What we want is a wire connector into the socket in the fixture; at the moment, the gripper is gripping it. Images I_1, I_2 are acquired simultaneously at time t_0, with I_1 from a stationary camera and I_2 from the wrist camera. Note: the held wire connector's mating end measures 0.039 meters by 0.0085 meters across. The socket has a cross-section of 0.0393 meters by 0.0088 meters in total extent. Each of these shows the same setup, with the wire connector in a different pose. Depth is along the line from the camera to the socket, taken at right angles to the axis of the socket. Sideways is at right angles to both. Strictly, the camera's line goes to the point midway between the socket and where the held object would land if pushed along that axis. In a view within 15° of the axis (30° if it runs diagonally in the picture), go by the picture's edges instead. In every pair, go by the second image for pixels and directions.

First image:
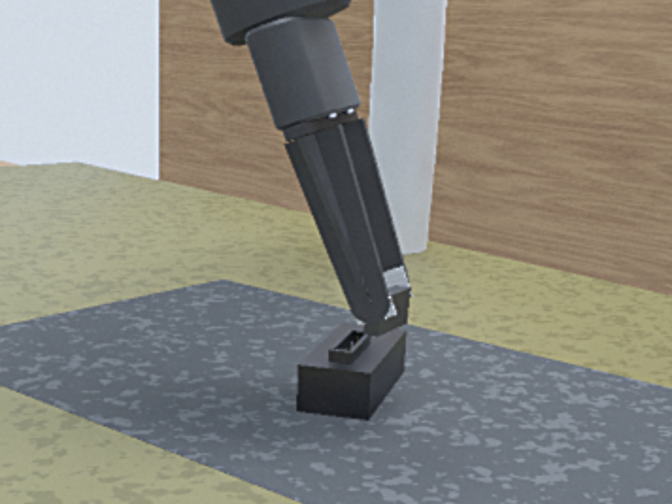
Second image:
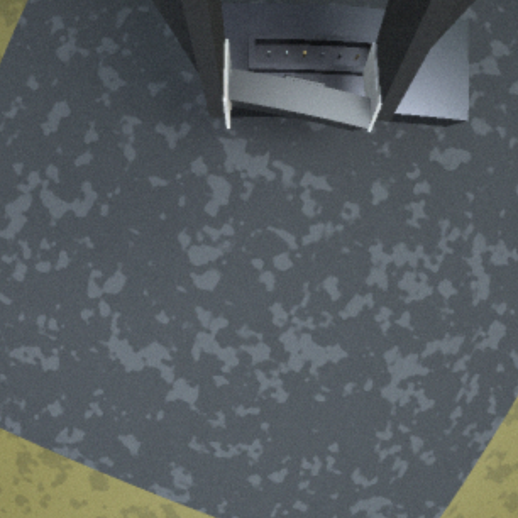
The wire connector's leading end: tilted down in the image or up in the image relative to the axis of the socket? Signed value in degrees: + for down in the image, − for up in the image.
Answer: -2

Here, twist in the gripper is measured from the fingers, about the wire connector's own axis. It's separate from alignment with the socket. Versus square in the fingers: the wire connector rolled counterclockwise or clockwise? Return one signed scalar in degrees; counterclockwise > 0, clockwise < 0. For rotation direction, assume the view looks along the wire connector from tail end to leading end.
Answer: -11

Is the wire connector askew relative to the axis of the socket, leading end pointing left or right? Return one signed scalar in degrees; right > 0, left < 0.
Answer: -2

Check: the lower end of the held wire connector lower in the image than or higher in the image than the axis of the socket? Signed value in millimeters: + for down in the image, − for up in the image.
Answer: 21
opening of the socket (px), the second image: [314, 51]
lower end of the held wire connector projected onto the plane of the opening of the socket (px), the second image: [292, 109]
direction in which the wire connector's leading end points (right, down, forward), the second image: [-0.04, -0.40, 0.91]

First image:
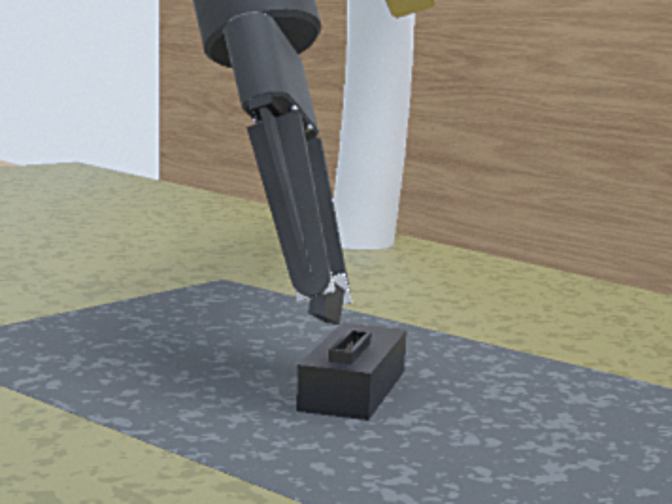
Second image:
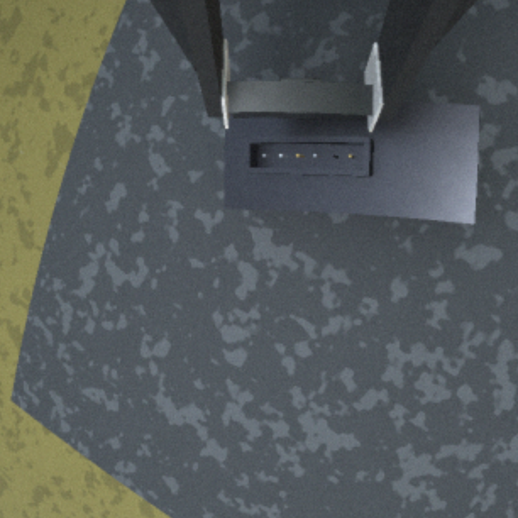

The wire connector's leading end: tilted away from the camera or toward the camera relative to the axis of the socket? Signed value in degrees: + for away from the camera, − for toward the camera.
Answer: 21

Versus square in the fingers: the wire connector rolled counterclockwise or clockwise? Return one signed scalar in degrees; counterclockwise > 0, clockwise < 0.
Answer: 0
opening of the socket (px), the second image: [304, 155]
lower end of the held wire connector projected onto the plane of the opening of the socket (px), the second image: [306, 109]
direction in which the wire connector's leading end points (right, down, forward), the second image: [0.00, -0.39, 0.92]
